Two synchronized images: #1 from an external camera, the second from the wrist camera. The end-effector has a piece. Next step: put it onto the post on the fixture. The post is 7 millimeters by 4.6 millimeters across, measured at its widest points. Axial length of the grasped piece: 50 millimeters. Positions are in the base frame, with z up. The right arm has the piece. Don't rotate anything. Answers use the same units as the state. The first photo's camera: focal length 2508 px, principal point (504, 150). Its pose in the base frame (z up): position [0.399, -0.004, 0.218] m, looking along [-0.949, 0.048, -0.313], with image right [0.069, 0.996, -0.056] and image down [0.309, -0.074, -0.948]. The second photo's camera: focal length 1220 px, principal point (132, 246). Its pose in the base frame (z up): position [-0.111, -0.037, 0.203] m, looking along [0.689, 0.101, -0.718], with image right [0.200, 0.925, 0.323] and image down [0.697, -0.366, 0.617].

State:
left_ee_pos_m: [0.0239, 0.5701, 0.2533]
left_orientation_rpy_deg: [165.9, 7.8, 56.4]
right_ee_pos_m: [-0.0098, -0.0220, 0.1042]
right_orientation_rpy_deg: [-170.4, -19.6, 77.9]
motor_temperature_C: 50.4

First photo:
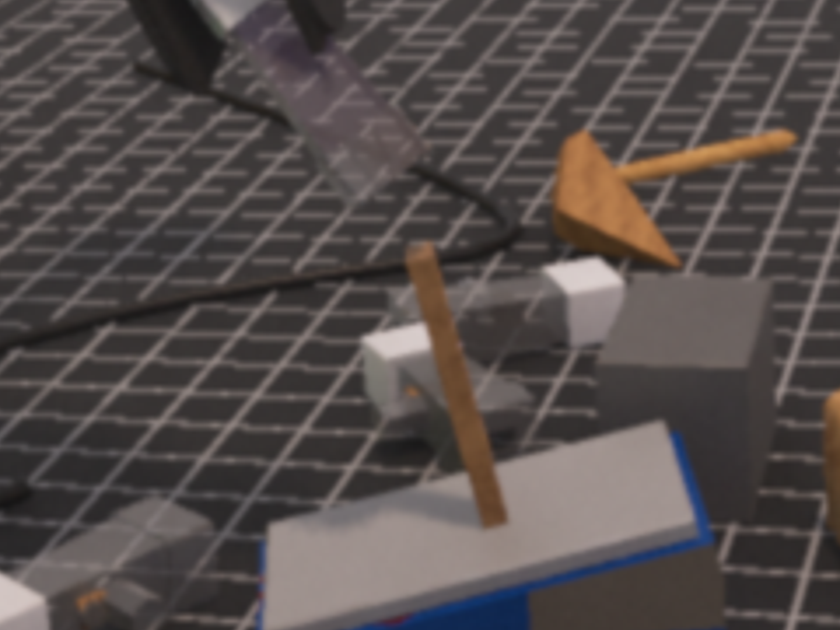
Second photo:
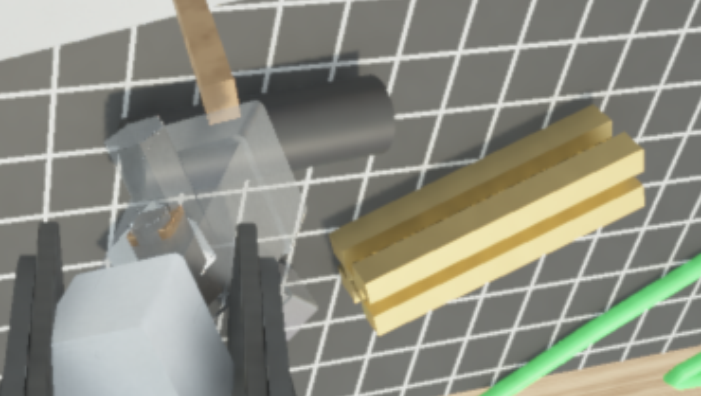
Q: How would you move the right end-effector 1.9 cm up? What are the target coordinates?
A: [-0.0098, -0.0220, 0.1232]
